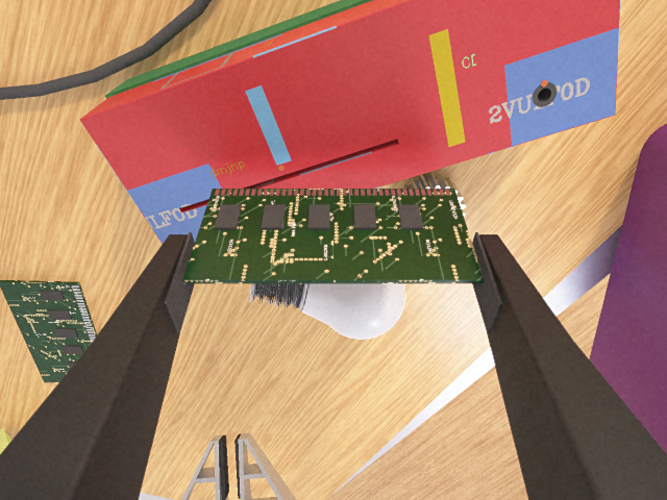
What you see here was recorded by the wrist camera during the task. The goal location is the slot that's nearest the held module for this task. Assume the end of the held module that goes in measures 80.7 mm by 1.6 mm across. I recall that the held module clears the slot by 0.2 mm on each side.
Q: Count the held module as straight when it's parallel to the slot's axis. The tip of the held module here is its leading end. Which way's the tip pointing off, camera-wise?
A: Toward the camera.

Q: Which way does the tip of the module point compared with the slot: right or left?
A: Right

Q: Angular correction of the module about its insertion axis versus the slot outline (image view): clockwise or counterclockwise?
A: counterclockwise

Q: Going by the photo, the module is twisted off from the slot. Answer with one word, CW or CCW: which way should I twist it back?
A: CCW

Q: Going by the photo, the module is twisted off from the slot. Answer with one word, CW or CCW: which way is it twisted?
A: CW

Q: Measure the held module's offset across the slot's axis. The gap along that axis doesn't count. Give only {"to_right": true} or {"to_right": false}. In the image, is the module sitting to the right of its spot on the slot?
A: {"to_right": true}

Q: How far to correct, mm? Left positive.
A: 16 mm

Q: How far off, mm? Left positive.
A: -16 mm
